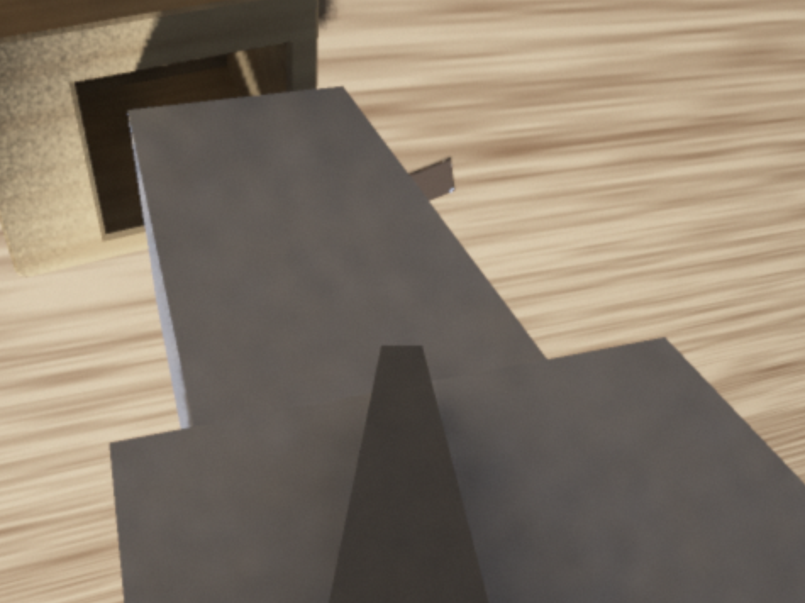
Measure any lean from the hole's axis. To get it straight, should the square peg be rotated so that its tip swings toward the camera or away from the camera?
Toward the camera
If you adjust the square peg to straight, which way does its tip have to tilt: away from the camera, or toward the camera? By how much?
Toward the camera, 19 degrees
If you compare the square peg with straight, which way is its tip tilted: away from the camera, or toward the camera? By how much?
Away from the camera, 19 degrees
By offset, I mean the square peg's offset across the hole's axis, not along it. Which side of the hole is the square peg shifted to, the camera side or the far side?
The far side, 2.1 mm.
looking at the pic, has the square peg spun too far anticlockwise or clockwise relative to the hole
clockwise
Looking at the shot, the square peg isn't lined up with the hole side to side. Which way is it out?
Right
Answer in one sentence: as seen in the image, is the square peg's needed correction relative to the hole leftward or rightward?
Its needed correction is leftward.
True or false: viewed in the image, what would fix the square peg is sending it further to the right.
False
